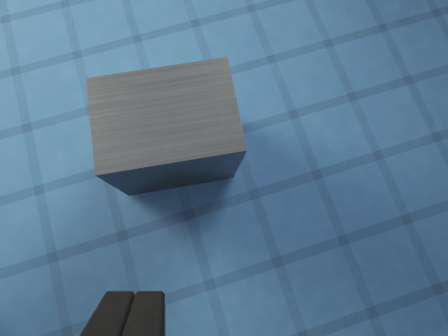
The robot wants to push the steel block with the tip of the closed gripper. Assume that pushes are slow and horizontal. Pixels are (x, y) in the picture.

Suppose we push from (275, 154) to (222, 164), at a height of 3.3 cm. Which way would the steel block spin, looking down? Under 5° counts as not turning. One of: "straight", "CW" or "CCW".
CW
